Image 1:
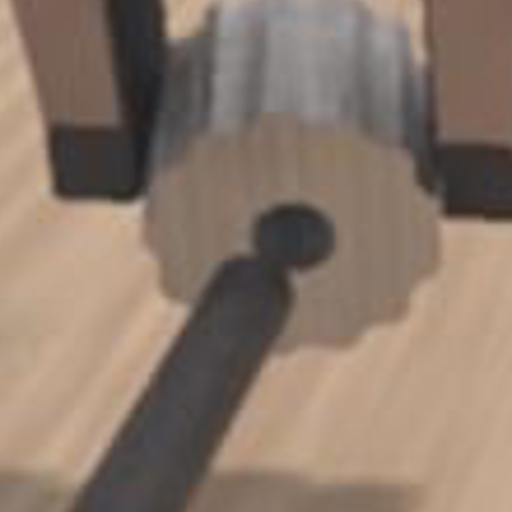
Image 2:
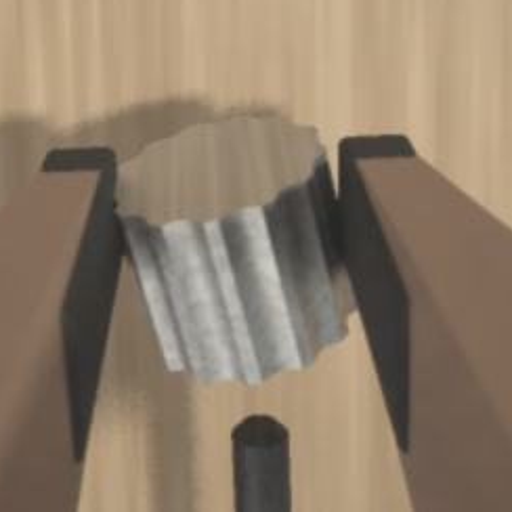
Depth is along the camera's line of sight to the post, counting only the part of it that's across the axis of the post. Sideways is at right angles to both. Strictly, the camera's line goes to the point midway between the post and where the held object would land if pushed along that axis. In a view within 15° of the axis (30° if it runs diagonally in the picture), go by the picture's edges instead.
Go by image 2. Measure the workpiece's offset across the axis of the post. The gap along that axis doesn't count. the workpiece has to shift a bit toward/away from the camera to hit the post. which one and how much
toward, 1.5 mm
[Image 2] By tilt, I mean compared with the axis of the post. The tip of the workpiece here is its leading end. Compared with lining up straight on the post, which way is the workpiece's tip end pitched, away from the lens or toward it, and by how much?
Away from the lens, 13.0°
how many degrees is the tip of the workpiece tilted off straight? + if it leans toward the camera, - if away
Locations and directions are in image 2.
-13.0°
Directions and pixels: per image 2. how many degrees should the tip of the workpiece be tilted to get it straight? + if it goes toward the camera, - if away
+13.0°
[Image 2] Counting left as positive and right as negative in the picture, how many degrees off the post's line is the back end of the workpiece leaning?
10.8°
